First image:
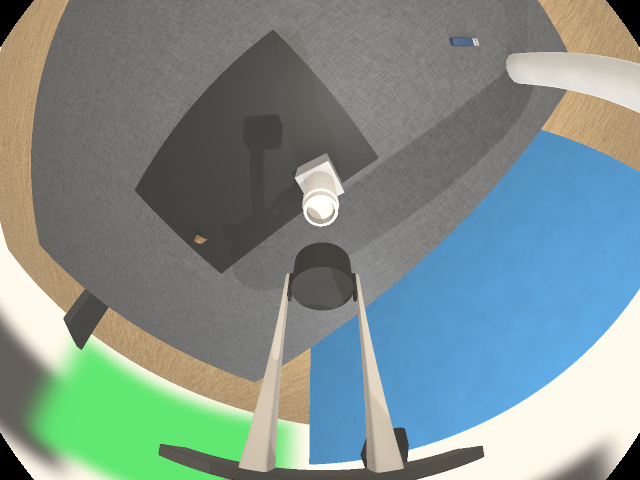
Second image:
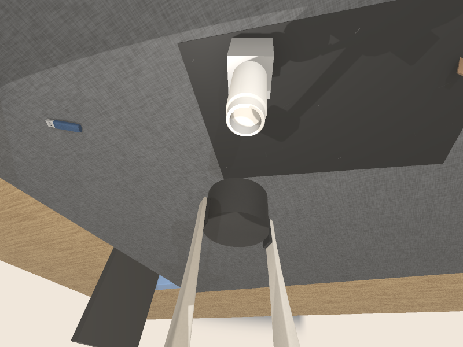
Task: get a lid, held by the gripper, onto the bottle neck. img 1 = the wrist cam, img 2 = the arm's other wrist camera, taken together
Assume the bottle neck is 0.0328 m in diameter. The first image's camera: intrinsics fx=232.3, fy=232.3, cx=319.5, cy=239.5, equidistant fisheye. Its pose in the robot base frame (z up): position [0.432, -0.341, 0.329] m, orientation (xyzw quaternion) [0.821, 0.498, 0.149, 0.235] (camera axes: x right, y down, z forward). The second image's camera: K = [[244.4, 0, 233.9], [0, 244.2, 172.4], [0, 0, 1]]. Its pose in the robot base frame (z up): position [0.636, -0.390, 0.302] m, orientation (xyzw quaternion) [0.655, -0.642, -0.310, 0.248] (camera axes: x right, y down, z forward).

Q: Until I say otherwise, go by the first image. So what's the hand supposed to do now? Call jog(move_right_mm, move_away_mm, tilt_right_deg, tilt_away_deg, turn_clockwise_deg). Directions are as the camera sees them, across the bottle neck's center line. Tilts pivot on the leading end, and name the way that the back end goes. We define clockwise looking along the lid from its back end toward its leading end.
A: jog(0.0, -0.1, 1, -1, 0)
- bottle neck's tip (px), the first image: x=320, y=211
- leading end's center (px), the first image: x=322, y=265
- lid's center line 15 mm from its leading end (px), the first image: x=322, y=281
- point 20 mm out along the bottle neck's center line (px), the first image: x=321, y=221
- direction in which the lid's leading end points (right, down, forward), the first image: [0.01, -0.56, 0.83]
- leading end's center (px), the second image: x=237, y=197
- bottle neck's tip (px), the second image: x=245, y=121
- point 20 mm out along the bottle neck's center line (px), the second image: x=243, y=136
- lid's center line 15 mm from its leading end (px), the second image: x=236, y=218
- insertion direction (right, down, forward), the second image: [0.09, -0.72, 0.68]
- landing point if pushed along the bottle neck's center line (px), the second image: x=245, y=121
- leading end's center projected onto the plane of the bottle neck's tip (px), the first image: x=320, y=211
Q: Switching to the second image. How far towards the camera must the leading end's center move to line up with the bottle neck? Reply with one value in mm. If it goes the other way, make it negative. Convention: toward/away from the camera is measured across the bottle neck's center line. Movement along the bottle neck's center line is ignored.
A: 0.0
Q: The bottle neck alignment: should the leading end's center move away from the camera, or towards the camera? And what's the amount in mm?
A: 0.0 mm
